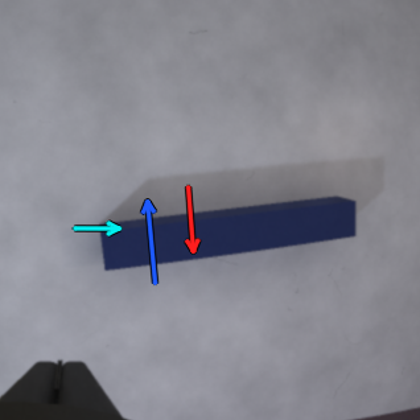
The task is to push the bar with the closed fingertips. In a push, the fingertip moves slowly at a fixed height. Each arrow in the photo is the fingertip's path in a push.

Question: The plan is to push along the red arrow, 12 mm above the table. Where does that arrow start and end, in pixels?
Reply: From [188, 187] to [193, 251]

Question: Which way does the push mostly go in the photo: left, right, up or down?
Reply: down

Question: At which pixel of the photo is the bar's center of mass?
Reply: [234, 230]

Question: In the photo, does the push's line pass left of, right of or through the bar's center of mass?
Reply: Left of it

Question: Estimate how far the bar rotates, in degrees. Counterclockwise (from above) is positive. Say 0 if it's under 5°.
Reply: 19
